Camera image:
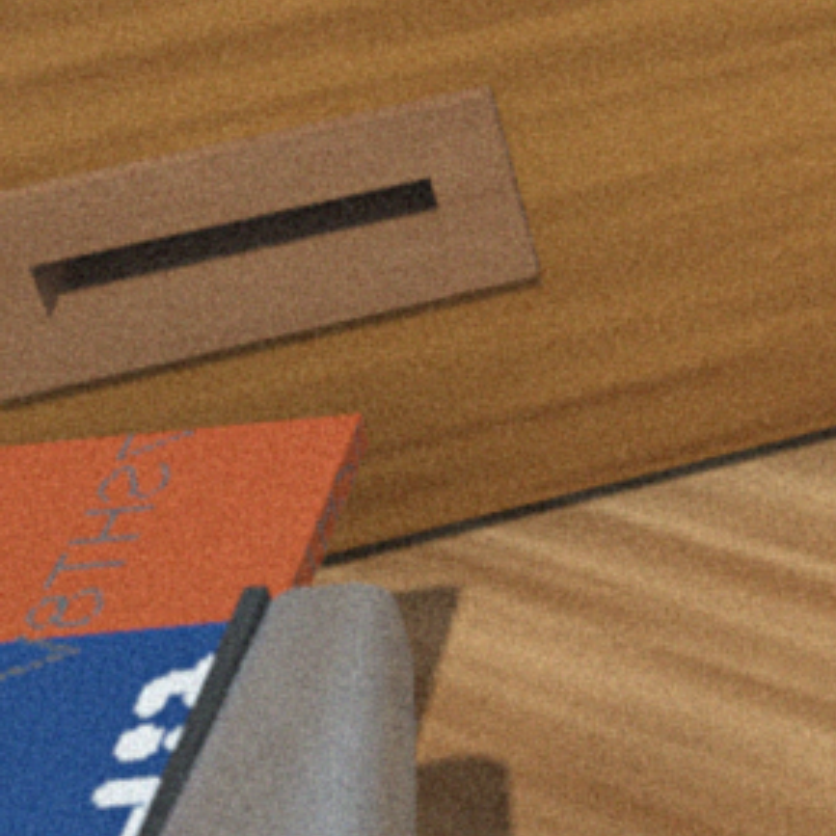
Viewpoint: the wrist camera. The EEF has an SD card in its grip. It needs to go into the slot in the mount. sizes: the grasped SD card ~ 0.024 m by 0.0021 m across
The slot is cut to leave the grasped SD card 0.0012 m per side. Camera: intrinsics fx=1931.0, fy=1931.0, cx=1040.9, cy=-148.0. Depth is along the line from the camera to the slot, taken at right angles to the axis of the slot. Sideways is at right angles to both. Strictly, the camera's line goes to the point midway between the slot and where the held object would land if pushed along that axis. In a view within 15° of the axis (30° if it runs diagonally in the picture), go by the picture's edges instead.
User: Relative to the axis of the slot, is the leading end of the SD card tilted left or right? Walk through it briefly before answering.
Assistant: Leading end at (160, 444)
20 mm back along its center line: (8, 725)
If it were straight, that would be at (86, 707)
The difference has a component of 72.1 px left
At about 22.18 px/mm, that's 72.1 / 22.18 = 3.3 mm
Its rear end leans asin(3.3 / 20) = 9° that way, so its leading end points right
So: Right
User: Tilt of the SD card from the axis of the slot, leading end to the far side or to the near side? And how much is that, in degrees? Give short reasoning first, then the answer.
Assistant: Leading end at (160, 444)
20 mm back along its center line: (8, 725)
If it were straight, that would be at (86, 707)
The difference has a component of 31.2 px to the far side
At about 16.29 px/mm, that's 31.2 / 16.29 = 1.9 mm
Its rear end leans asin(1.9 / 20) = 5° that way, so its leading end points to the near side
So: 5° to the near side
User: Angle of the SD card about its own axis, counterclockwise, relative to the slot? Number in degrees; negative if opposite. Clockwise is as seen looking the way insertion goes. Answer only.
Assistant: -2
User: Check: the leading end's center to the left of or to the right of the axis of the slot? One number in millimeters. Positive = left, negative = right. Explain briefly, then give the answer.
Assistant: Leading end at (160, 444), slot at (241, 248)
Gap along the axis ≈ 21.0 mm
Pushed straight in, it lands at (215, 246)
Its miss has a component of 25.9 px left
Scale that way ≈ 15.6 px/mm
Offset = 25.9 / 15.6 = 1.7 mm
So: 1.7
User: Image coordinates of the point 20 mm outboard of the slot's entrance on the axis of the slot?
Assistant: (193, 435)
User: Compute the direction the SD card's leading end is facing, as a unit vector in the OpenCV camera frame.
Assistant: [-0.05, -0.41, 0.91]
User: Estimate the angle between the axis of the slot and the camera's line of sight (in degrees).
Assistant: 33
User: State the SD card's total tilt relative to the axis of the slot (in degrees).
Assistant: 11
